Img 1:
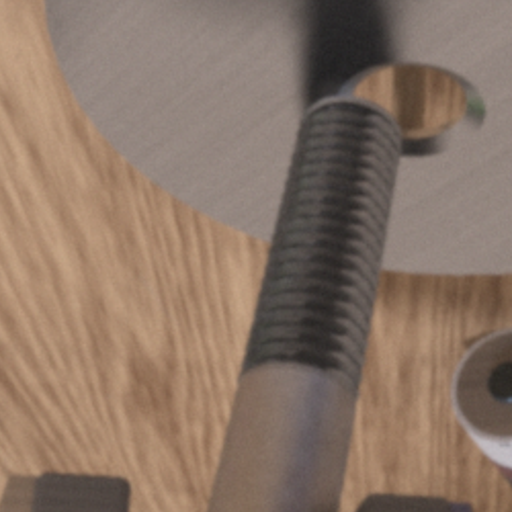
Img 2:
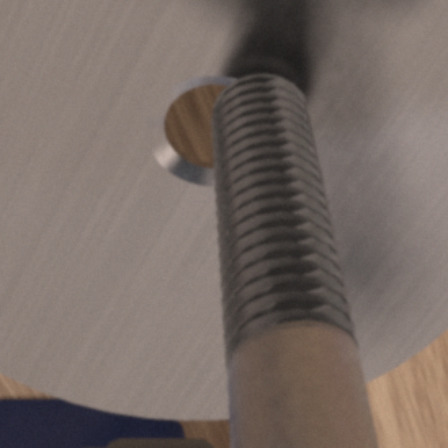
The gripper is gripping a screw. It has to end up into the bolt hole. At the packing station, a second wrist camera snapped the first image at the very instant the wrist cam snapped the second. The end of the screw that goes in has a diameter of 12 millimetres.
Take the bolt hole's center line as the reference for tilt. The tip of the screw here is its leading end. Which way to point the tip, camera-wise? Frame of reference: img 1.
Toward the camera.

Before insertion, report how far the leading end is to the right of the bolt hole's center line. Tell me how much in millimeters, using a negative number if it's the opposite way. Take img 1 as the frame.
-6.4

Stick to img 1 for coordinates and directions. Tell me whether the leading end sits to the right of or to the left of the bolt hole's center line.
Left

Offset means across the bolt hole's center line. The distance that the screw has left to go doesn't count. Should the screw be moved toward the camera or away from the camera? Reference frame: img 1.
toward the camera

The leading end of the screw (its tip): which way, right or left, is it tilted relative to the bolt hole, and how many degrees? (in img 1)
Right, 5°

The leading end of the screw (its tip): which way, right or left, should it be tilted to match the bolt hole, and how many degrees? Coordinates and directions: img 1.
Left, 5°

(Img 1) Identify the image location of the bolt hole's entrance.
(409, 111)

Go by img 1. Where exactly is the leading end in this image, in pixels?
(351, 130)

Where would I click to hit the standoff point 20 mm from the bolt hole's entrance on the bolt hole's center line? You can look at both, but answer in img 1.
(403, 263)

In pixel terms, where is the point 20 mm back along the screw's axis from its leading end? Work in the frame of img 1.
(323, 268)

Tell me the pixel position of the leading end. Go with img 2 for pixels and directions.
(259, 110)

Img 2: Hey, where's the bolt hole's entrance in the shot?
(215, 133)

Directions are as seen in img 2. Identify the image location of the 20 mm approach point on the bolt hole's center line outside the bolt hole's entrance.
(199, 246)

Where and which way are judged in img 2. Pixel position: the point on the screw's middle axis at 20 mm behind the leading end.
(275, 232)

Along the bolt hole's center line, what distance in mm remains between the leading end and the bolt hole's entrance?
0.9 mm

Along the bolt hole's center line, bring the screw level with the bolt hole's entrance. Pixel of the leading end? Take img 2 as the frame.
(259, 106)

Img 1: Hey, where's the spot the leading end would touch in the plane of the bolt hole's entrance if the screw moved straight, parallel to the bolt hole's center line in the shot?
(352, 123)
